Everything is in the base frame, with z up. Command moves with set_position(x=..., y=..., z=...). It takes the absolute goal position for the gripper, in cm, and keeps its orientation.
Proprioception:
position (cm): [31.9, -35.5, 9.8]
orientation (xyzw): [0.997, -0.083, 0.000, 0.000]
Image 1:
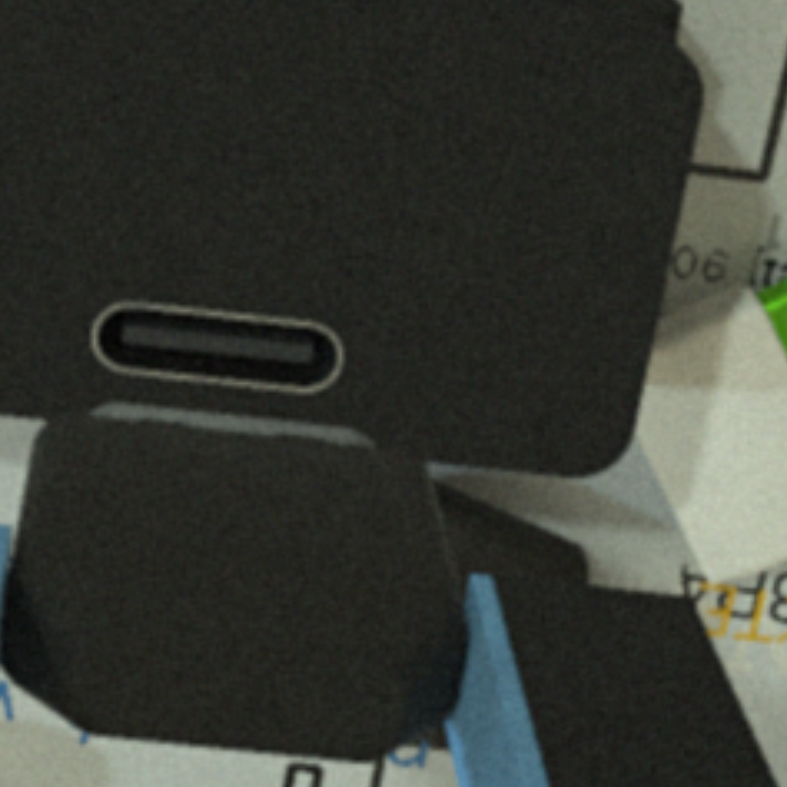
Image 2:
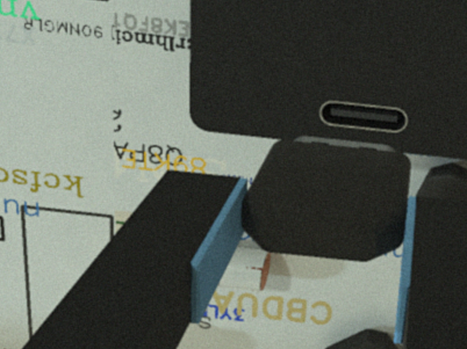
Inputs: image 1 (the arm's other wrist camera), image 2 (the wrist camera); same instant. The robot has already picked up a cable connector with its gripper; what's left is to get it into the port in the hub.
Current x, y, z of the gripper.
[31.9, -35.5, 9.8]

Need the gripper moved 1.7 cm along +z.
set_position(x=31.9, y=-35.5, z=11.5)
